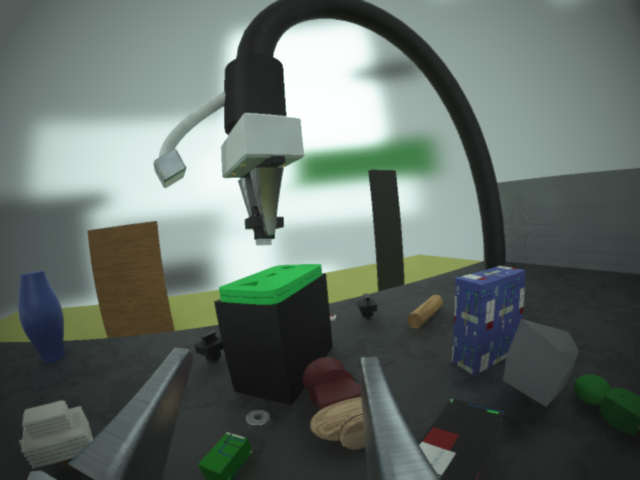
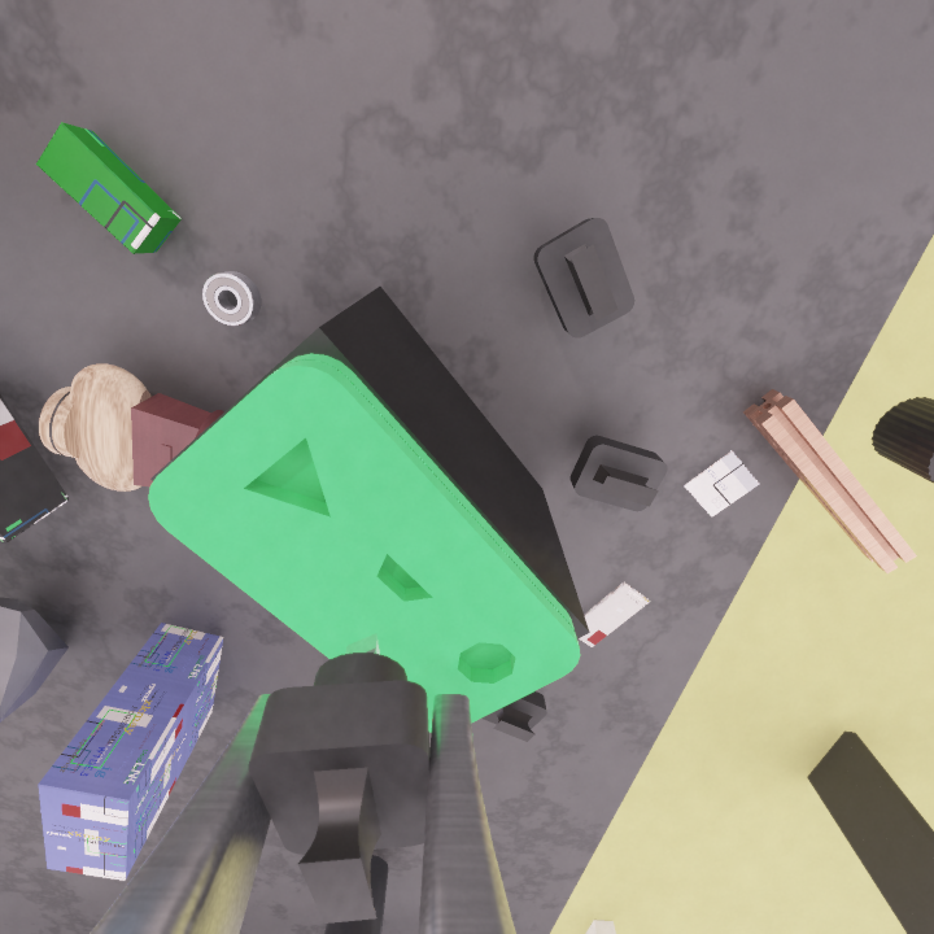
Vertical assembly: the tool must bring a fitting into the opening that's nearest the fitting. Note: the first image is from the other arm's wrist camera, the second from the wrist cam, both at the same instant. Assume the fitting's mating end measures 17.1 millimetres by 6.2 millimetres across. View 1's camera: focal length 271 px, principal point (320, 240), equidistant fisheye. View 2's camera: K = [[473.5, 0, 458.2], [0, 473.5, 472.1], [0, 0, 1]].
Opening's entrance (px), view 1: (272, 274)
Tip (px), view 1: (264, 245)
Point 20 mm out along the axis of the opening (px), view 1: (269, 254)
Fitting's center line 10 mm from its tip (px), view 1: (264, 234)
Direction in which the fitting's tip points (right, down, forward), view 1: [0.05, 1.00, -0.04]
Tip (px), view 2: (365, 659)
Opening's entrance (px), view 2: (400, 582)
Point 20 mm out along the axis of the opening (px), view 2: (390, 640)
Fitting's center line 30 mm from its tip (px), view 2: (347, 832)
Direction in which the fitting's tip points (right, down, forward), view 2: [-0.07, -0.54, 0.84]
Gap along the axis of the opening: 30.4 mm
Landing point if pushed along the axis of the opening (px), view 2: (386, 566)
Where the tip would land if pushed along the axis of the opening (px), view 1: (268, 276)

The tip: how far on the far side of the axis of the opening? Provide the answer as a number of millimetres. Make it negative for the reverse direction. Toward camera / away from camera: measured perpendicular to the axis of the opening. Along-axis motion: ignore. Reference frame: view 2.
-4.5

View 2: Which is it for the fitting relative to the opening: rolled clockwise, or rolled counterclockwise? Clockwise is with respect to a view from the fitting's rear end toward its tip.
Clockwise

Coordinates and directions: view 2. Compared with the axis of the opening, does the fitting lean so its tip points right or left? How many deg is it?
Left, 5.3 degrees

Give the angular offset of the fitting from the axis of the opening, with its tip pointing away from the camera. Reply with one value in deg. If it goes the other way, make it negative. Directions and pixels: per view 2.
-4.8

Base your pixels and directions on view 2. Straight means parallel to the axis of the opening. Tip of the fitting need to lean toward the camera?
No

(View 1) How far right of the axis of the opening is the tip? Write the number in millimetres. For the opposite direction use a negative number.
-3.8

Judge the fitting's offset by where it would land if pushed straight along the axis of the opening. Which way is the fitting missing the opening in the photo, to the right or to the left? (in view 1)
It's missing it to the left.
